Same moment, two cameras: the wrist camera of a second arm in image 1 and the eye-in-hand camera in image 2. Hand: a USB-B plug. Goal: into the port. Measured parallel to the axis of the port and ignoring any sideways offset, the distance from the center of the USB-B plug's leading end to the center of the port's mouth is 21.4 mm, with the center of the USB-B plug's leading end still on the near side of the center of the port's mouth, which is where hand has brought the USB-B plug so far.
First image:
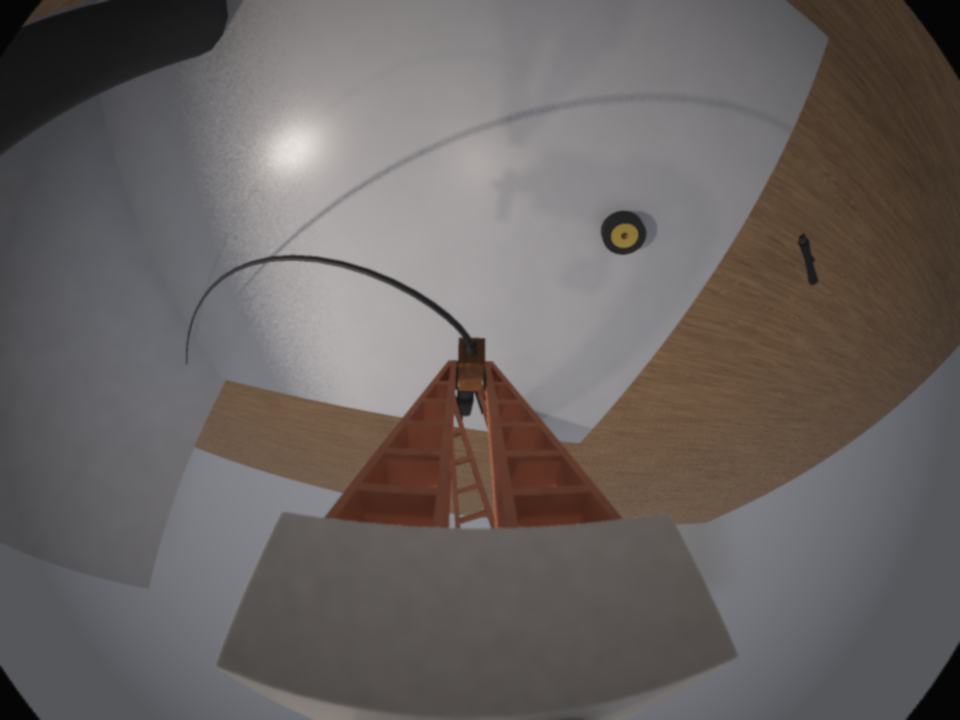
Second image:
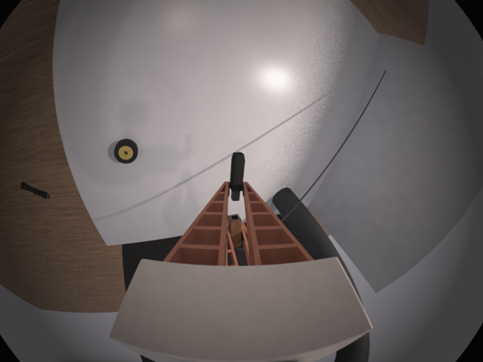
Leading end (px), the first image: (466, 386)
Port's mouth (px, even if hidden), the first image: (469, 379)
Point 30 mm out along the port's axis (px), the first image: (468, 395)
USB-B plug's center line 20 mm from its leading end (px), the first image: (465, 397)
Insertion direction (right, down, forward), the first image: [0.03, -0.38, -0.92]
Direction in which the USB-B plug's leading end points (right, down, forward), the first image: [0.07, -0.43, -0.90]
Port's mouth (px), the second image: (234, 217)
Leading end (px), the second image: (234, 199)
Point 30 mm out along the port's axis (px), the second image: (234, 193)
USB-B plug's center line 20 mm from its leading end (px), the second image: (236, 182)
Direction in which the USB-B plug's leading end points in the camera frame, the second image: [-0.08, 0.89, 0.45]
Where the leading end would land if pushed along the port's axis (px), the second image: (234, 215)
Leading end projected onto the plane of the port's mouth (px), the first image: (467, 374)

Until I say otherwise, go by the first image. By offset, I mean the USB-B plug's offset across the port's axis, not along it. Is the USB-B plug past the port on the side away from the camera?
Yes

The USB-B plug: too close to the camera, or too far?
Too far

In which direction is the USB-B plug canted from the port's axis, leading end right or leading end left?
Right

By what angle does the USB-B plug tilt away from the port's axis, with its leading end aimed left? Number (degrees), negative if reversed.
-2.4

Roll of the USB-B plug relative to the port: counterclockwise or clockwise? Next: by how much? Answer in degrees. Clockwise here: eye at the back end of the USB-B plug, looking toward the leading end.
0.5 deg clockwise

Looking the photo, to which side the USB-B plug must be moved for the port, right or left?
Right

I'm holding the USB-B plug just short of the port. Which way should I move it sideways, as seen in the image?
Right.

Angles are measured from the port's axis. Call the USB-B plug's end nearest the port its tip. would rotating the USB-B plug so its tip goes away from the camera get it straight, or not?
no
